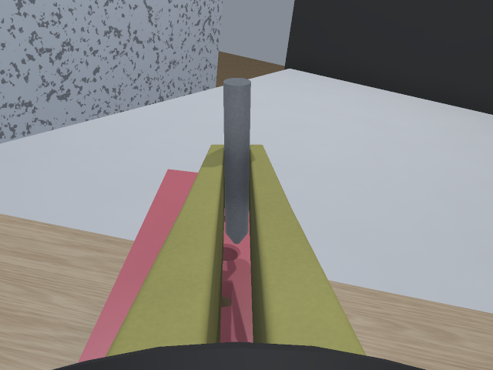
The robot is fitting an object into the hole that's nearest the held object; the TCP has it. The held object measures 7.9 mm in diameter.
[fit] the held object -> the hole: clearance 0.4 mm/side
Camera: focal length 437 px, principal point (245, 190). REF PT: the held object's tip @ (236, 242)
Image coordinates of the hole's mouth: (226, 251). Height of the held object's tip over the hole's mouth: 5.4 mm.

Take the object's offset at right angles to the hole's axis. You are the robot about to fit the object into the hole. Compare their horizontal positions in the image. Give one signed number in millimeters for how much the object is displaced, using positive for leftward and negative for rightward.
-3.3 mm
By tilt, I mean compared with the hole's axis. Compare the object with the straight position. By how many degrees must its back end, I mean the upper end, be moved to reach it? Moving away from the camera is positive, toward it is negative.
+4°
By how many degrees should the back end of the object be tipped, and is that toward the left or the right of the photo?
6°, toward the right.
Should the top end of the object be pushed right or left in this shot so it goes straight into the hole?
Right.
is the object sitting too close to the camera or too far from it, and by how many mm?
too close to the camera, 1.1 mm
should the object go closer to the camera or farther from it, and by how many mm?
farther from the camera, 1.1 mm
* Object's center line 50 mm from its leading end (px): (237, 103)
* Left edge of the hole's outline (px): (214, 250)
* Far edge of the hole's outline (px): (227, 245)
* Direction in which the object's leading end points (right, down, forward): [-0.01, 0.86, 0.50]
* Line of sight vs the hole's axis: 55 degrees
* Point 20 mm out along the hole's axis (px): (231, 202)
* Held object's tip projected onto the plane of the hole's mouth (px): (235, 254)
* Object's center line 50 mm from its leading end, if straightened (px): (253, 101)
